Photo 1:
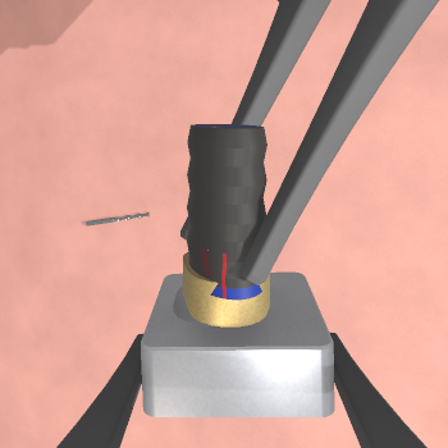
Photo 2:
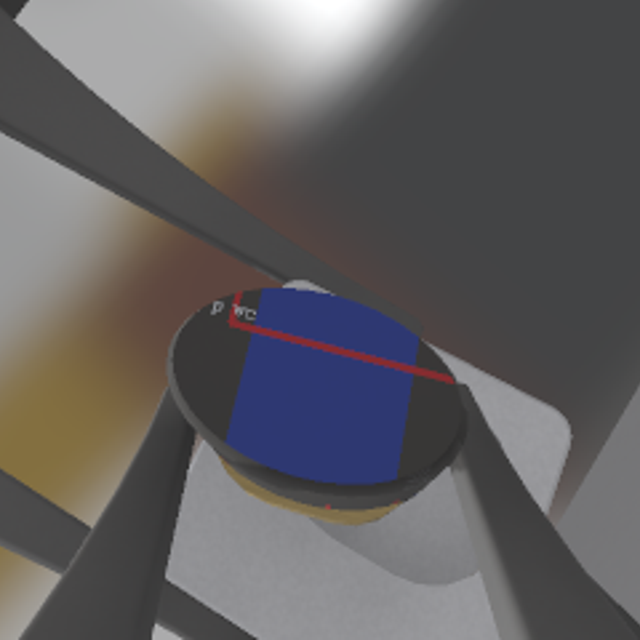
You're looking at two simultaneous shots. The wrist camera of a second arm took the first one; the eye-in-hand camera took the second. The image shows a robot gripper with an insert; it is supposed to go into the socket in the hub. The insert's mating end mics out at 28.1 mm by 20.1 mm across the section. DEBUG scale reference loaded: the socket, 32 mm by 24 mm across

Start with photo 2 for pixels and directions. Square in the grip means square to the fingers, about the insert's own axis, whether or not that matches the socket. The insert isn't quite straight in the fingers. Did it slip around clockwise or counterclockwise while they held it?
It slipped around clockwise, 15 degrees.
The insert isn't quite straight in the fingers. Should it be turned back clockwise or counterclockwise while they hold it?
It should be turned back counterclockwise, 15 degrees.
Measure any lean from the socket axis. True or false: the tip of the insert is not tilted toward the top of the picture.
False
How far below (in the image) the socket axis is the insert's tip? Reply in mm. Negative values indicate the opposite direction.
-4
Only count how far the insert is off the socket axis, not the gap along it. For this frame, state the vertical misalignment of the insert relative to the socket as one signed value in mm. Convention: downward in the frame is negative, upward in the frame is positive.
+4 mm
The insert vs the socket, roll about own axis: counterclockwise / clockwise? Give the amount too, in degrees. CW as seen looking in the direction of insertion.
Counterclockwise, 14°
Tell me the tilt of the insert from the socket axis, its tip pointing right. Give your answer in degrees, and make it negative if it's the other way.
0
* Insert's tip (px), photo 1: (224, 302)
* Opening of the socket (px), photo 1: (217, 298)
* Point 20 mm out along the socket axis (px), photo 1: (215, 227)
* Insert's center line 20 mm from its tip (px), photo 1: (225, 224)
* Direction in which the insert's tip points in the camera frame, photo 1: [-0.01, 1.00, 0.04]
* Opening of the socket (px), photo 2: (397, 467)
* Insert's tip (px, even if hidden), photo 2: (317, 434)
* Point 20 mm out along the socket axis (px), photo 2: (407, 444)
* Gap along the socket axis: 4 mm
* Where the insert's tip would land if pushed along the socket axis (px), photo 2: (317, 439)
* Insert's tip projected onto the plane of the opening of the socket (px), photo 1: (224, 317)
